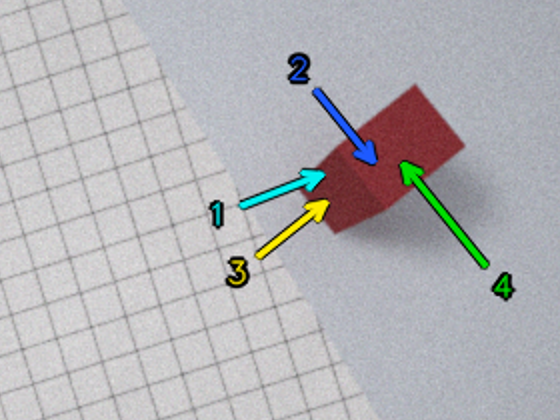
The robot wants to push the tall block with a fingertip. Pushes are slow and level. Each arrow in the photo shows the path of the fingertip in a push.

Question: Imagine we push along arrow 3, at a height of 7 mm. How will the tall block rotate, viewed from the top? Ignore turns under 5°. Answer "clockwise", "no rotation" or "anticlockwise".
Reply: no rotation
